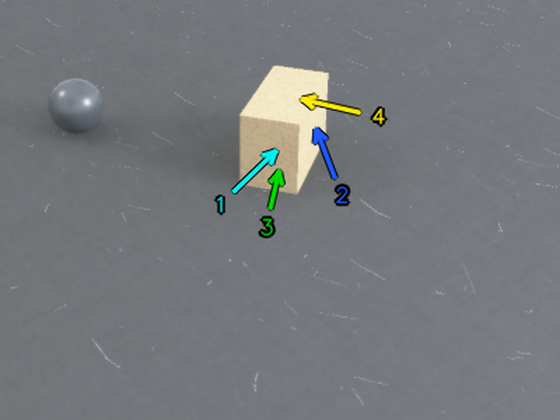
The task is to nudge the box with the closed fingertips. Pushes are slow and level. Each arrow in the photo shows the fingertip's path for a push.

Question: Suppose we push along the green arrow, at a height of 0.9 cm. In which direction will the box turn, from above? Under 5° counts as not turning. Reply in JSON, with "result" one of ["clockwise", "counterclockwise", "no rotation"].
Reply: {"result": "no rotation"}
